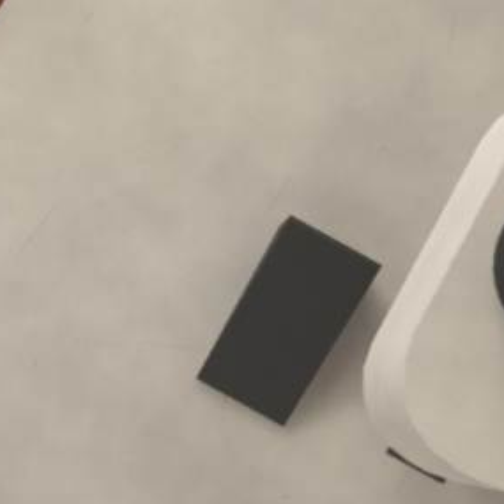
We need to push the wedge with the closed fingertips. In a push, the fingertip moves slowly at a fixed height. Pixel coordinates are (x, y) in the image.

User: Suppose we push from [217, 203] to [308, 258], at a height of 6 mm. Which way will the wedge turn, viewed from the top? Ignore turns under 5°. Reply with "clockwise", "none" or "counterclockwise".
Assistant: clockwise
